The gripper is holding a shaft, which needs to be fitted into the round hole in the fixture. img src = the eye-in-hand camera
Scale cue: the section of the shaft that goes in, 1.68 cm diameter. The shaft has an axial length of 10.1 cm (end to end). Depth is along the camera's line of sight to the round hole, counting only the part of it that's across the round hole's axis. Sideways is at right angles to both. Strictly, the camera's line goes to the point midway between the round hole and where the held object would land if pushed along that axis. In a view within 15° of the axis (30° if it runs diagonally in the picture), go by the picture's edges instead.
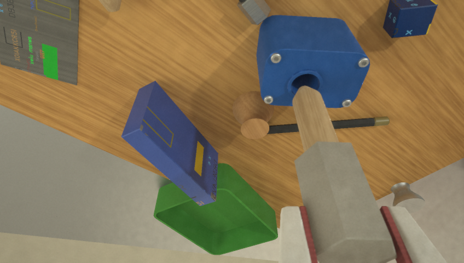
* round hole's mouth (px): (305, 86)
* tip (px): (303, 90)
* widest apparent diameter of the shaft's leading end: 13 px
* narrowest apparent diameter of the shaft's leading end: 10 px
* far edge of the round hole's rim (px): (308, 96)
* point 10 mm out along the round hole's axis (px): (308, 96)
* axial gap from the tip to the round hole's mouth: 4 mm
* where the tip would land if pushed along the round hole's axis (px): (302, 86)
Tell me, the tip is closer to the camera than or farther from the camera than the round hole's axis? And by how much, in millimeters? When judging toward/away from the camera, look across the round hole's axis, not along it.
0 mm
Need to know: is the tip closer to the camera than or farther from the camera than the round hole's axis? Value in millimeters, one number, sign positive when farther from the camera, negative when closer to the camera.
0
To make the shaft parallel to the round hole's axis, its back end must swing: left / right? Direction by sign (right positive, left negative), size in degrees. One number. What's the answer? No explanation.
-1
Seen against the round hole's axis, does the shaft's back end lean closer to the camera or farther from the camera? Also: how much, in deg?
1° closer
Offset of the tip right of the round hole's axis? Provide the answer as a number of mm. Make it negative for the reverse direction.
-2
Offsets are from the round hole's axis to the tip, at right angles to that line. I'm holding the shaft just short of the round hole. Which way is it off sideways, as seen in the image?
Left.
